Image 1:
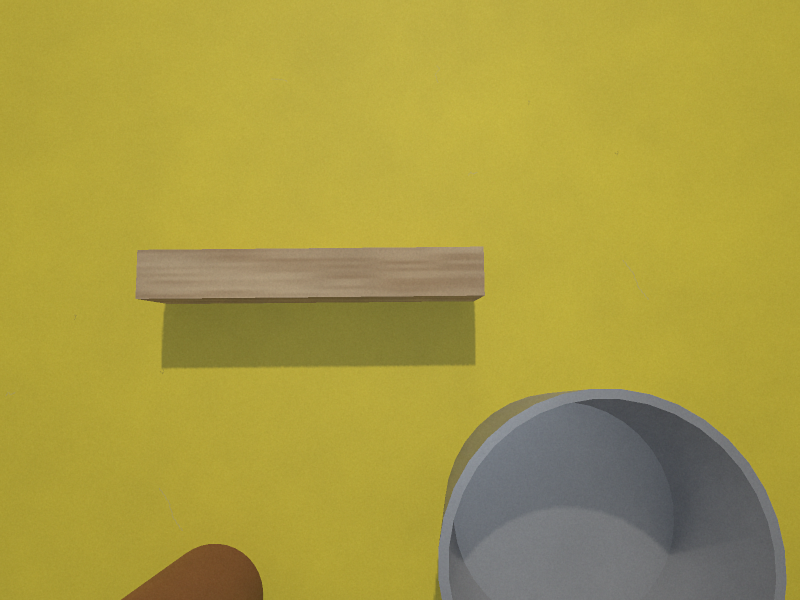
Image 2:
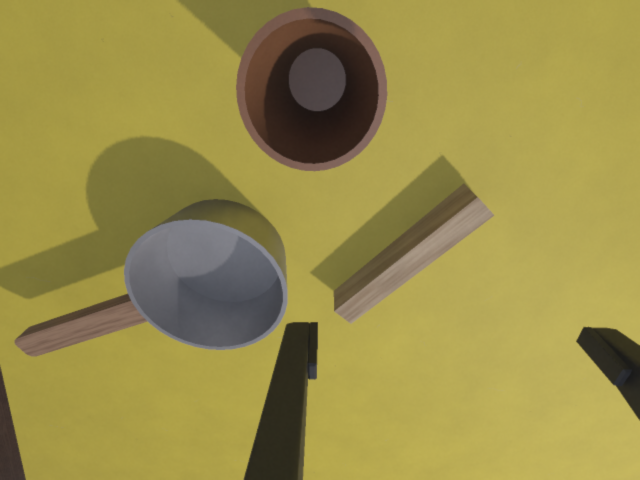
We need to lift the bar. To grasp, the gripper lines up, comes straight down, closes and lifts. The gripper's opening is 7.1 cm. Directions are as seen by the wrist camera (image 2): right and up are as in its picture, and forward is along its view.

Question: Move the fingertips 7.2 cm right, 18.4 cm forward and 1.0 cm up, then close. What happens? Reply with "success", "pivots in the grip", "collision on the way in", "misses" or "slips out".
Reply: collision on the way in

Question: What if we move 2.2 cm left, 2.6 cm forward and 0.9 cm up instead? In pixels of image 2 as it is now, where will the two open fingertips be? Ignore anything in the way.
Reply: (255, 284) and (457, 287)

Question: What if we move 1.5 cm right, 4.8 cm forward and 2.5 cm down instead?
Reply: (355, 359) and (527, 362)
